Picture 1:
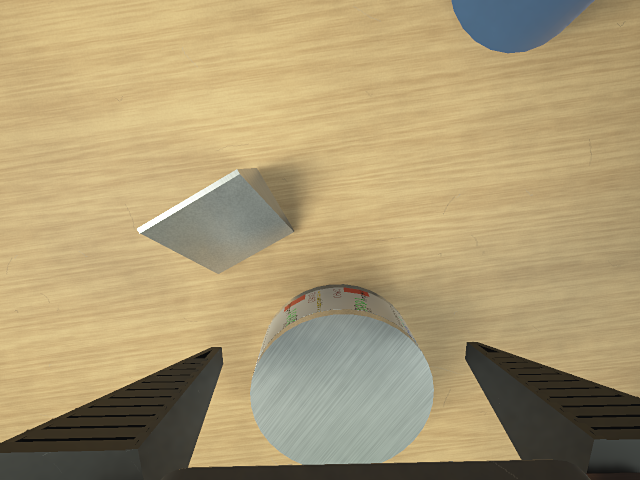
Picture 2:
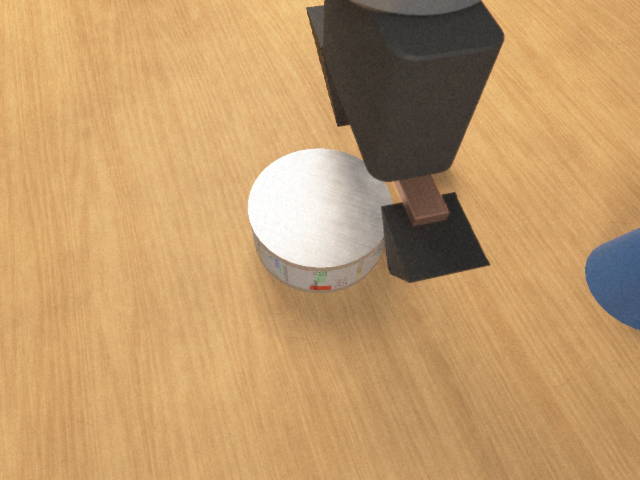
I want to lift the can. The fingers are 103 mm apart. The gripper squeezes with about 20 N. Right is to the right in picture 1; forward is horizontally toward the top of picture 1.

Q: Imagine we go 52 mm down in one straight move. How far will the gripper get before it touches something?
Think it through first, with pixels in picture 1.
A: Path of the gripper's tip: [344, 352] to [336, 301]
Height above the table: 41 mm to -10 mm
After 41 mm, a finger hits the table at [431, 300].
Answer: About 41 mm
